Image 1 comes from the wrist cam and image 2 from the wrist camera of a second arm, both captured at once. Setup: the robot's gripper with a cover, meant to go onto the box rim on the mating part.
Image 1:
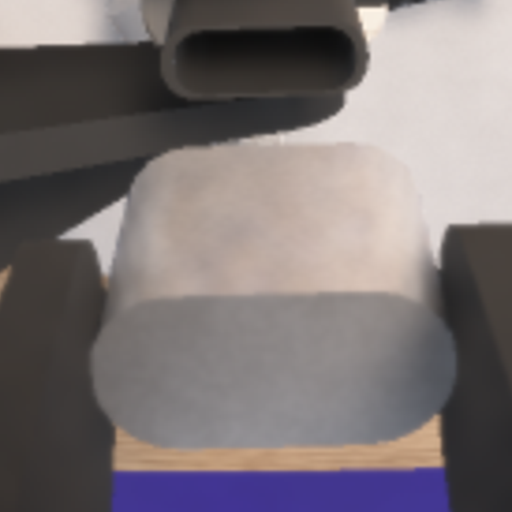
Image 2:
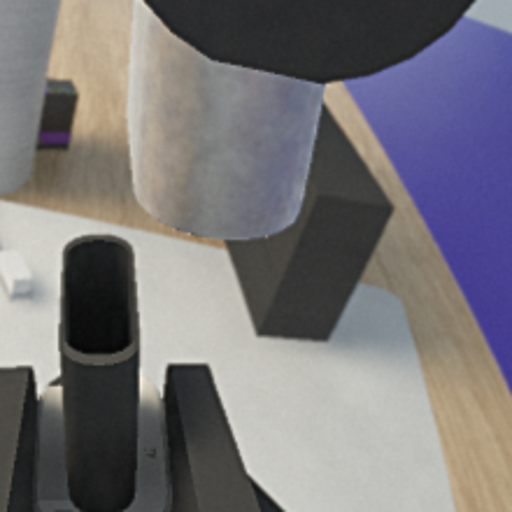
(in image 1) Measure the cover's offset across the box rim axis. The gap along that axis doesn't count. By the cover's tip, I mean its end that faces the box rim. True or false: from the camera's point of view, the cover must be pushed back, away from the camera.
False

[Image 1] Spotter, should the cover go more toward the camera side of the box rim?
Yes

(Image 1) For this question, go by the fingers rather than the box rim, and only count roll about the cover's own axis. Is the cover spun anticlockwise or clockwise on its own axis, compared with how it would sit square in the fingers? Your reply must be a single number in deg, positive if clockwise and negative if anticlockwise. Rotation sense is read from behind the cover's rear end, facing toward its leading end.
-0.1

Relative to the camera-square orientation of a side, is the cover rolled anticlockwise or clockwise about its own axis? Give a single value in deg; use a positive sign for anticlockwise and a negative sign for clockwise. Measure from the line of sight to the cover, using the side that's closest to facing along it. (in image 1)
2.0

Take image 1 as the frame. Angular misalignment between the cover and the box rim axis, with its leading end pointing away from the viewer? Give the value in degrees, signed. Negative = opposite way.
-2.6

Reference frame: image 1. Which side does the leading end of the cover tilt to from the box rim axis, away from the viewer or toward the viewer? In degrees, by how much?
2.6° toward

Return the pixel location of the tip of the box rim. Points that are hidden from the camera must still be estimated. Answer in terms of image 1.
(264, 60)

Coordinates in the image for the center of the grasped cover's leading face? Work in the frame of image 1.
(273, 211)

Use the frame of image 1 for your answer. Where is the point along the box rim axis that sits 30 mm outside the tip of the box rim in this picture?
(266, 186)

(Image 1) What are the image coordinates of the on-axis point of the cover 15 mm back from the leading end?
(273, 302)

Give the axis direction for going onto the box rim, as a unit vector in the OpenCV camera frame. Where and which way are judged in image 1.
[-0.02, -0.39, 0.92]

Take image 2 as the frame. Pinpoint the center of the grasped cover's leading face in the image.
(206, 155)

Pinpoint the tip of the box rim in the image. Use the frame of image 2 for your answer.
(98, 292)

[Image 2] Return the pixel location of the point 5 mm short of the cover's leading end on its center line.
(213, 101)

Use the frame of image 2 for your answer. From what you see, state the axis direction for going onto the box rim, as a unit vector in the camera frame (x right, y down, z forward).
[0.01, 0.74, 0.67]

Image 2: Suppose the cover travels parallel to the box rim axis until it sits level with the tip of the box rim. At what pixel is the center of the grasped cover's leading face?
(196, 288)

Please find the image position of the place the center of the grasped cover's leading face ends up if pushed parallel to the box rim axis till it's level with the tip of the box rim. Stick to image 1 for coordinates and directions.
(271, 151)
